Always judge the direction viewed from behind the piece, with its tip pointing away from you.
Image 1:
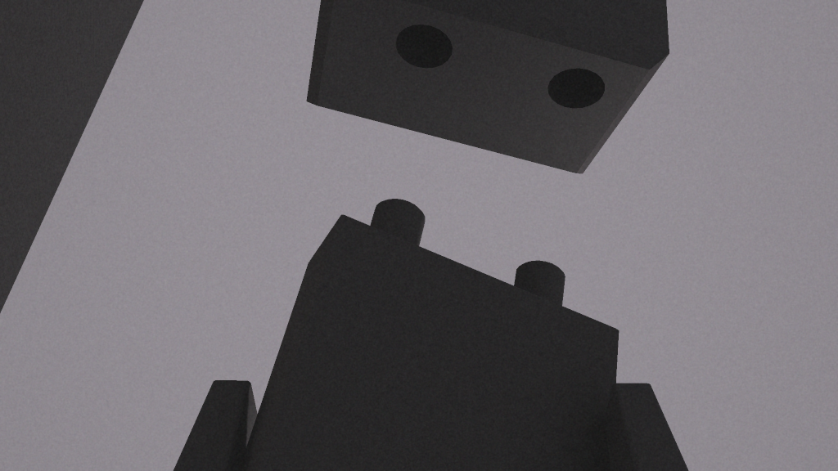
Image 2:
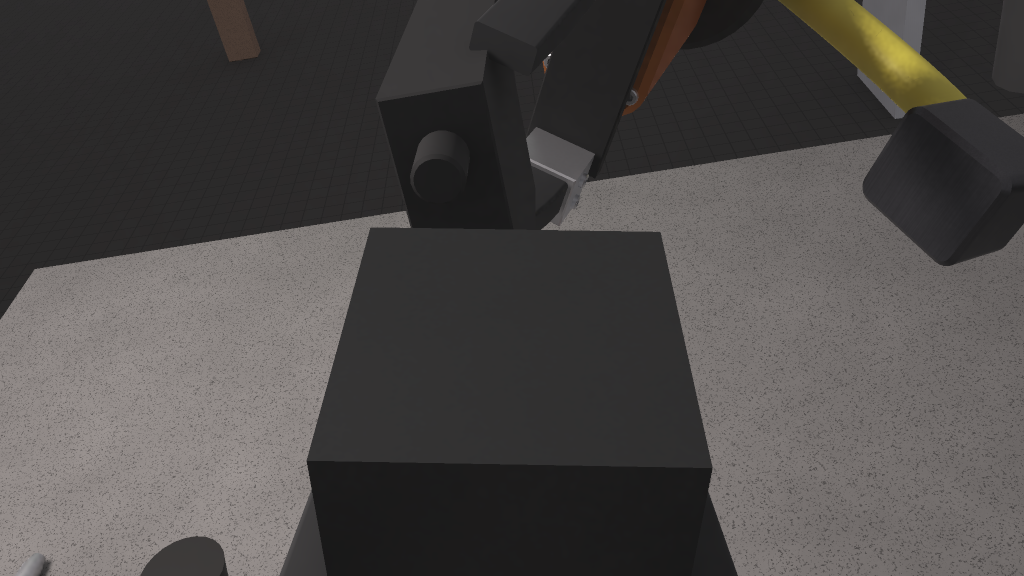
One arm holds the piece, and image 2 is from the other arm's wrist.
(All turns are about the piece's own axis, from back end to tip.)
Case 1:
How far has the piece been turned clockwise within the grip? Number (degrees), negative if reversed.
+24.8

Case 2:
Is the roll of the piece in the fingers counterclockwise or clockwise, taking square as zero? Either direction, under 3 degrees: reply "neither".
Clockwise
